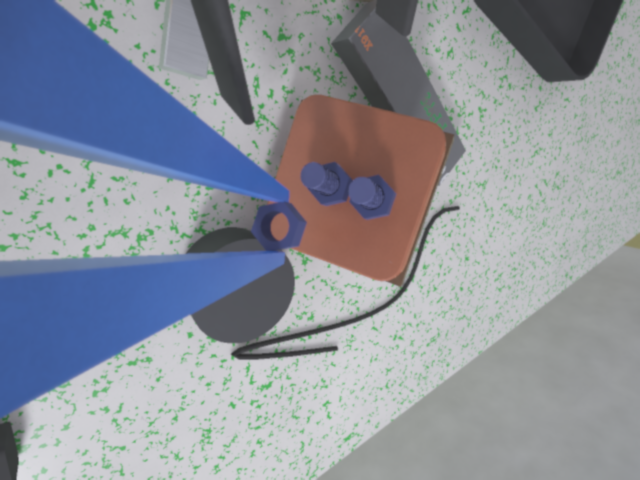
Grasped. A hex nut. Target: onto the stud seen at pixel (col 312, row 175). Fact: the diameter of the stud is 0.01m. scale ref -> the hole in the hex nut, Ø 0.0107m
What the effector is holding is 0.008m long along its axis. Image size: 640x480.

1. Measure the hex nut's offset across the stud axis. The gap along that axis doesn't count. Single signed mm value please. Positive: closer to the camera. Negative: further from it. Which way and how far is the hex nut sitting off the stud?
-4.6
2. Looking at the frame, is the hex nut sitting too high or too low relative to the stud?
Too low
